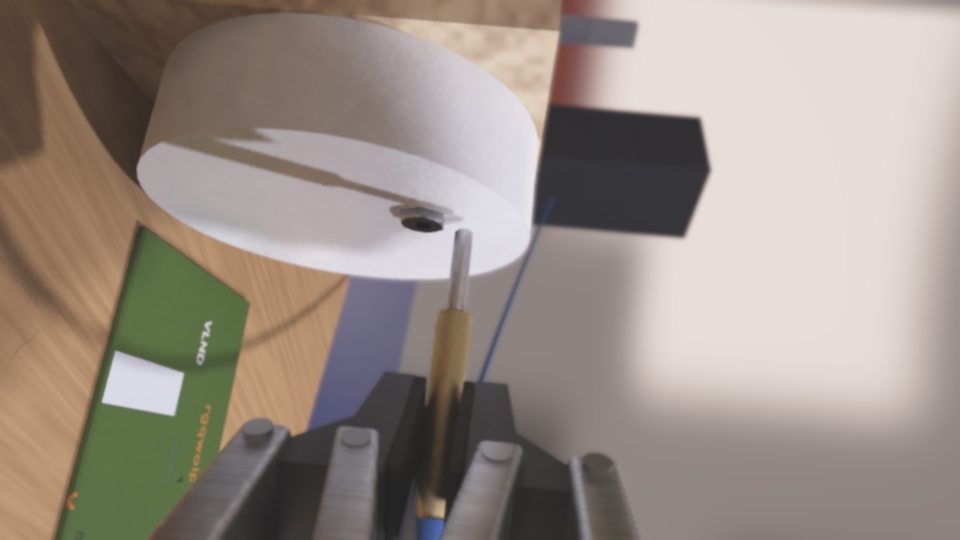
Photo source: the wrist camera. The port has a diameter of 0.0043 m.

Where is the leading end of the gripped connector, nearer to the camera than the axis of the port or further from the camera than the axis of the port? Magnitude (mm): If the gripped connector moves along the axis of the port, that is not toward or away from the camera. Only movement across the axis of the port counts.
Nearer, 2.9 mm
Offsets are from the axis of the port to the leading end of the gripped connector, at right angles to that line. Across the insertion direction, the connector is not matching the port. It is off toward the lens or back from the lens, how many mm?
Toward the lens, 2.9 mm.
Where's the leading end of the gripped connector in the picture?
(464, 230)
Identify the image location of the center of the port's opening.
(421, 225)
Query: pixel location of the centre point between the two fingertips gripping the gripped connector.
(442, 423)
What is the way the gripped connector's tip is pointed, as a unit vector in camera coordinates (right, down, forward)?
[0.10, -0.95, 0.30]
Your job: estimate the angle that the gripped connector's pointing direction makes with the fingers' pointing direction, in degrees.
53°
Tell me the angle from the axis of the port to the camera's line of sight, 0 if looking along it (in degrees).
70°
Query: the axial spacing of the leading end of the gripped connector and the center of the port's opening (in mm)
1.1 mm
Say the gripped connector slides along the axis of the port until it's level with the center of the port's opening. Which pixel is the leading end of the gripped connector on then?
(465, 225)
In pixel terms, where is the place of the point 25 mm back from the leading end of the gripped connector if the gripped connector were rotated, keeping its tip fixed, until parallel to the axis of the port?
(450, 348)
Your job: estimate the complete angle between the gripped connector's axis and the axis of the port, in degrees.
0°
